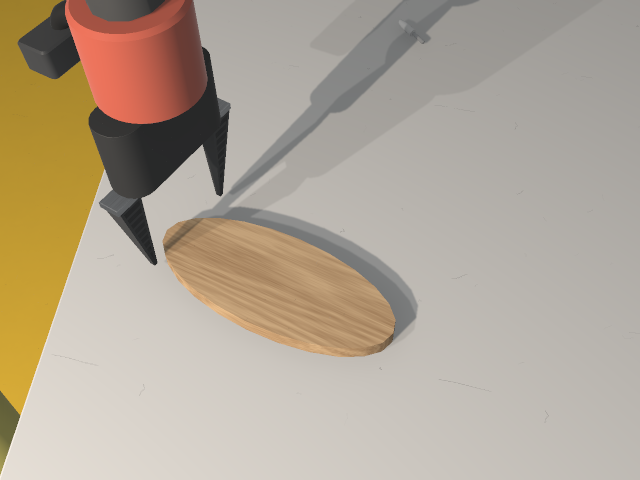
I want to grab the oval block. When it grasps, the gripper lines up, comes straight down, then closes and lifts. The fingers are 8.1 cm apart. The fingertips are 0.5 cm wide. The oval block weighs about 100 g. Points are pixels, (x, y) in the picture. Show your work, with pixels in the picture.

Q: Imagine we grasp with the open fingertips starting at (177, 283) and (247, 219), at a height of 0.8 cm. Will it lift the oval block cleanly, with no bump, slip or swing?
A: Way in: clear.
The fingers overlap it by 0.5 cm from their tips.
Width at the pads: 6.9 cm
Once gripped, the pads press on it about 20° from head-on.
Weight: about 100 g
Center of mass: (274, 283), 6.0 cm horizontally from the middle of where it's gripped
The pads can hold that.
Answer: Yes.
